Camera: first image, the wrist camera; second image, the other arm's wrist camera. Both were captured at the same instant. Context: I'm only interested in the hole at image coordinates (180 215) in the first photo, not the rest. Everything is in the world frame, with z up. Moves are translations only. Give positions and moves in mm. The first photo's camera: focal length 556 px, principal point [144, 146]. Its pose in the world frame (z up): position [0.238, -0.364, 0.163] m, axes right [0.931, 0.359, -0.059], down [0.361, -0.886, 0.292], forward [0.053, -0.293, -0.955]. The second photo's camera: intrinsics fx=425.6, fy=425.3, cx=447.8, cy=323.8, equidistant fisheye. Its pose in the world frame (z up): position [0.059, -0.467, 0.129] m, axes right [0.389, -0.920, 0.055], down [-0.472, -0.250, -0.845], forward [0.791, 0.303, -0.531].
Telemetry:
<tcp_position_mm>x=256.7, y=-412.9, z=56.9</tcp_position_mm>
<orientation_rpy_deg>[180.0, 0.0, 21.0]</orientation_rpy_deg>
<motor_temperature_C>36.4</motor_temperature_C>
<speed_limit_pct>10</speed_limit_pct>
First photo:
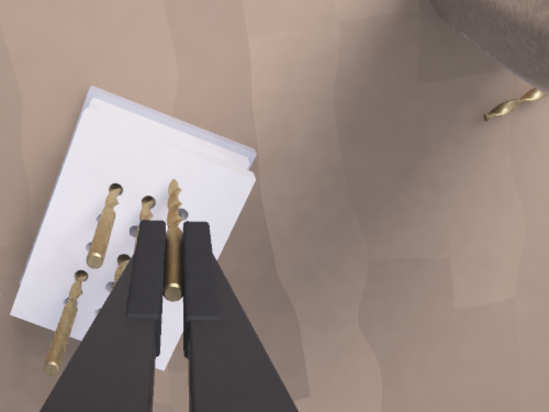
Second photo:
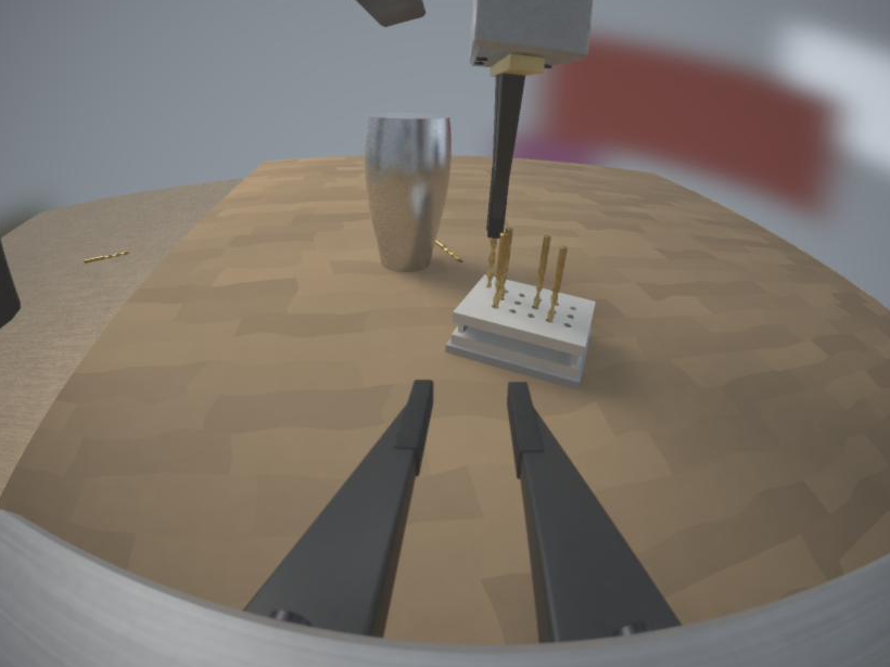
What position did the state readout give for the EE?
x=256.7, y=-412.9, z=56.9

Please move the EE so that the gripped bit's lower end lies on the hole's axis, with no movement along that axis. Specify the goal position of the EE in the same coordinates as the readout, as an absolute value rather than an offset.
x=261.8, y=-421.4, z=56.9
